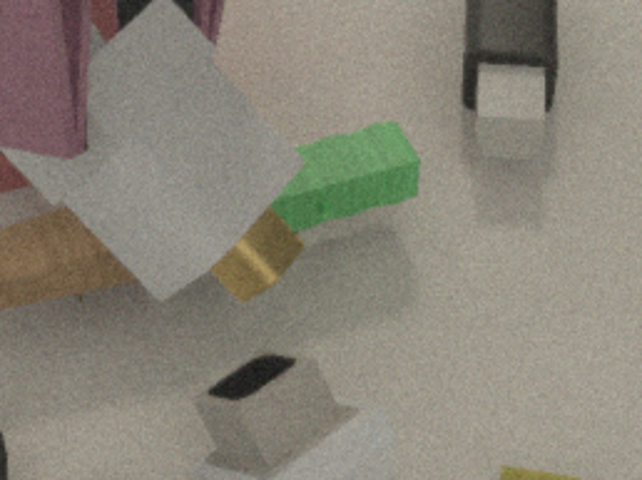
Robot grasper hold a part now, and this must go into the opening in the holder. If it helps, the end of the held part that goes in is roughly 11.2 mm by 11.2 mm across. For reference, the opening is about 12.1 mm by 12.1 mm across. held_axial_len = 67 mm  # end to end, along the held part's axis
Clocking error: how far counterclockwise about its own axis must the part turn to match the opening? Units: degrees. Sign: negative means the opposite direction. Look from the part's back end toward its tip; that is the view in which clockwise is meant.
-16
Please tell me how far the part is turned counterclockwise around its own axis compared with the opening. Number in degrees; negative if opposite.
16
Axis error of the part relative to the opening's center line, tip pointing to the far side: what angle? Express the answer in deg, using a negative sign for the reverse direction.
-7
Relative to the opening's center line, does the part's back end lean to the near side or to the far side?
Far side
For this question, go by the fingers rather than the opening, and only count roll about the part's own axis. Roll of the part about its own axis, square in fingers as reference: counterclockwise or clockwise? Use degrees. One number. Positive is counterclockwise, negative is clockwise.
-16
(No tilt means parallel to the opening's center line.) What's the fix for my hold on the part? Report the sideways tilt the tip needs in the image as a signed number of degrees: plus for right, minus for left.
-18°
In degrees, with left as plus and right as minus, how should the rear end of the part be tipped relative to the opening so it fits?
-18°
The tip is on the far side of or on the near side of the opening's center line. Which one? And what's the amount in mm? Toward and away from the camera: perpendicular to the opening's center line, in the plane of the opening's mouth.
2.0 mm to the far side
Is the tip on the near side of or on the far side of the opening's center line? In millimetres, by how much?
2.0 mm to the far side
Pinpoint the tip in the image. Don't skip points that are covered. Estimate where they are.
[274, 274]
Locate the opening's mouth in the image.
[251, 376]
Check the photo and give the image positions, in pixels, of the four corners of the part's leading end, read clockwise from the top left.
[273, 266], [308, 243], [275, 284], [239, 306]
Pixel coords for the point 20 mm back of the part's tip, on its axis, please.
[188, 184]
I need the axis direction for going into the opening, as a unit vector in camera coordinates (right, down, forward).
[0.41, 0.87, 0.28]
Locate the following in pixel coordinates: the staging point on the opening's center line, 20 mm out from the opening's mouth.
[199, 269]
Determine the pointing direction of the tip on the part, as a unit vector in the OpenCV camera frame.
[0.68, 0.72, 0.15]
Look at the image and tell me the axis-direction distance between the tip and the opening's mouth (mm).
13.2
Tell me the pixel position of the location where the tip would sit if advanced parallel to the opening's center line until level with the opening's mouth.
[307, 345]
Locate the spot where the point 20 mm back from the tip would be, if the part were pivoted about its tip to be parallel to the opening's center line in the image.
[222, 164]
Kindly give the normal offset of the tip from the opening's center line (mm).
10.5
